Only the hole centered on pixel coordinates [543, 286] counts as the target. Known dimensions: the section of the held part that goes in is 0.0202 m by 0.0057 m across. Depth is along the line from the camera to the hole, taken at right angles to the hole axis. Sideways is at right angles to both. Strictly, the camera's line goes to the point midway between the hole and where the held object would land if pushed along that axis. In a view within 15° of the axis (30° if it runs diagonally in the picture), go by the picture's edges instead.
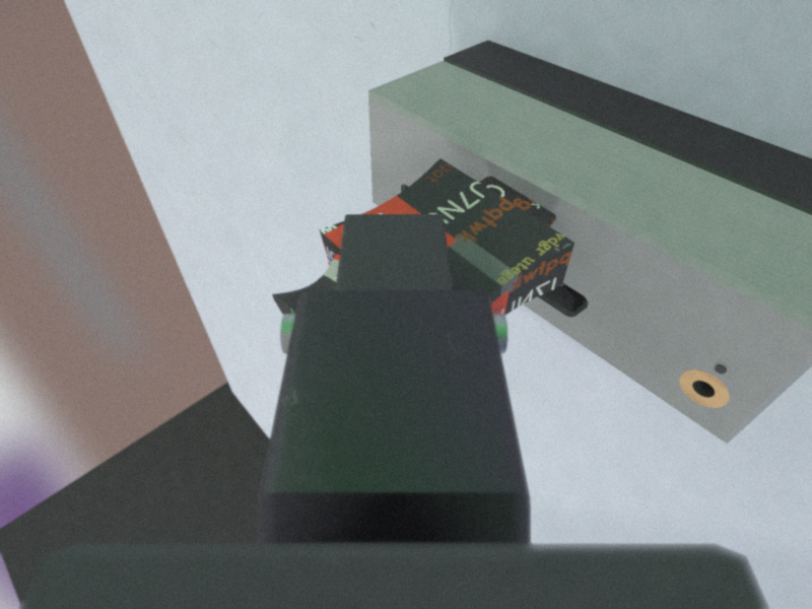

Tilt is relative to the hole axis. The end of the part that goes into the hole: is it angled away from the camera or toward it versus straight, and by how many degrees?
Toward the camera, 7°
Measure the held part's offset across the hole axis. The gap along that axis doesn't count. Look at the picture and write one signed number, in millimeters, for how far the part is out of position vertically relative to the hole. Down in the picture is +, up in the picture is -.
-18.9 mm
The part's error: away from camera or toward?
Toward the camera.
